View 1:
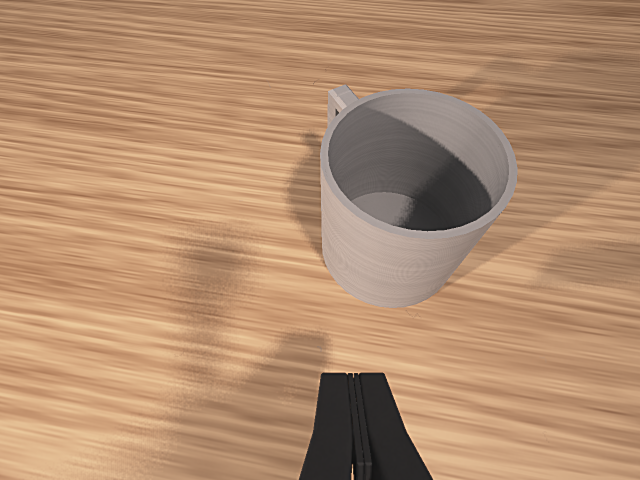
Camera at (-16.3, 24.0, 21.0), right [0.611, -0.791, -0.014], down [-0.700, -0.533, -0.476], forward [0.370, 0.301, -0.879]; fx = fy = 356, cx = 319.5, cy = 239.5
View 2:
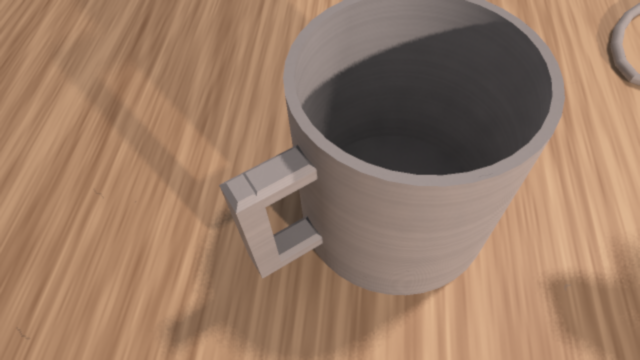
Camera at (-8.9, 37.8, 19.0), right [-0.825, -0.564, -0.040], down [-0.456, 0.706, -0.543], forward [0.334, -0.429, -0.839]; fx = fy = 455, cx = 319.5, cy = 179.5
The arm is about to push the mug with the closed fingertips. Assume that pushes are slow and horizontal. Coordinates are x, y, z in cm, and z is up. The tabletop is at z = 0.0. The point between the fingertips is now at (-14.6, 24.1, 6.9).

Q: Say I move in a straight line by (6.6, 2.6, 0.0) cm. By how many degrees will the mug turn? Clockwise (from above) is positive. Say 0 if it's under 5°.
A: 0

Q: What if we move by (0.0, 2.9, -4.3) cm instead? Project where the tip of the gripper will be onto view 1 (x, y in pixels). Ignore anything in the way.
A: (299, 359)

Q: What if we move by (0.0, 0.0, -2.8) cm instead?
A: (348, 395)
